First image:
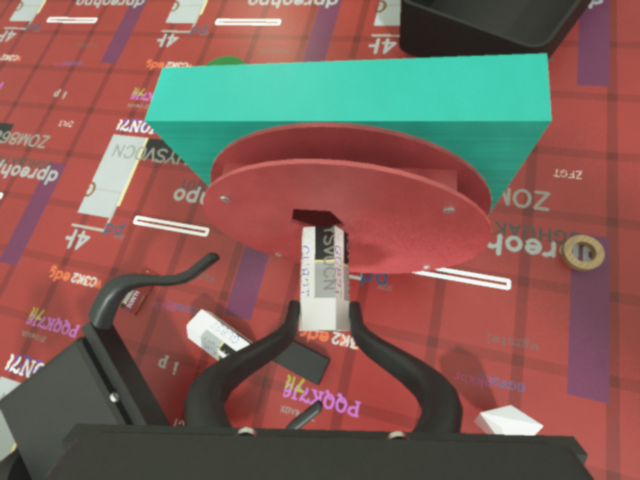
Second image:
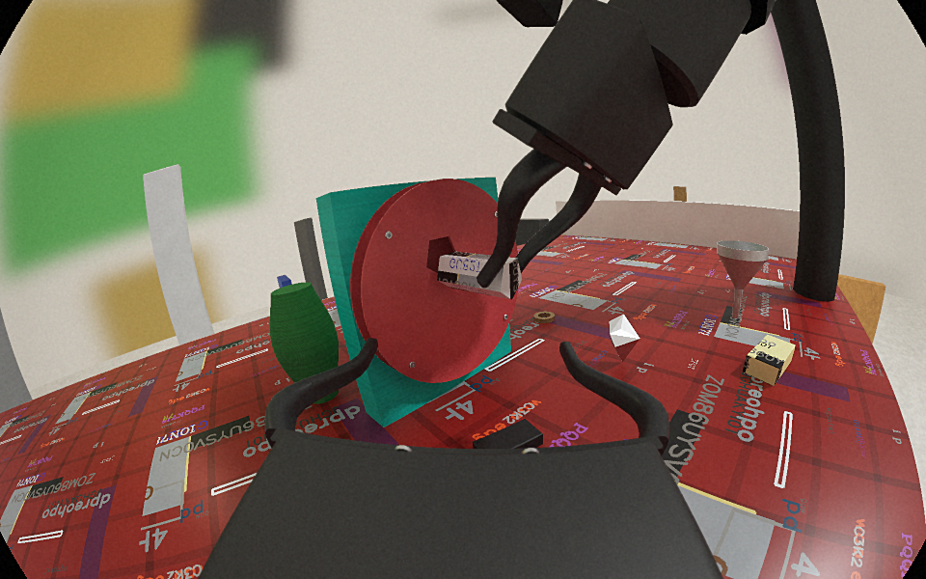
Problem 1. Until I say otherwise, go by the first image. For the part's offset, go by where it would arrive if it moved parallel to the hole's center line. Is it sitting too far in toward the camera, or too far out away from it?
Too far out away from it
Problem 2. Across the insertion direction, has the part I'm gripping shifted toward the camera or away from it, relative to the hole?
It has shifted away from the camera.
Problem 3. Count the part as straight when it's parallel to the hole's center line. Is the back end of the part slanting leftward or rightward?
It slants rightward.
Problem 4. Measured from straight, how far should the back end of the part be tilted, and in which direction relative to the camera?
2°, toward the camera
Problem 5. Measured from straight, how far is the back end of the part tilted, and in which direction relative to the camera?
2°, away from the camera
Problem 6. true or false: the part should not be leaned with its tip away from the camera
false
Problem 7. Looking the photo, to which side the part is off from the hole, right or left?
Right
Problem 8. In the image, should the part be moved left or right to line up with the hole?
Left
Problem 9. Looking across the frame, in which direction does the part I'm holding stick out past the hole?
To the right.
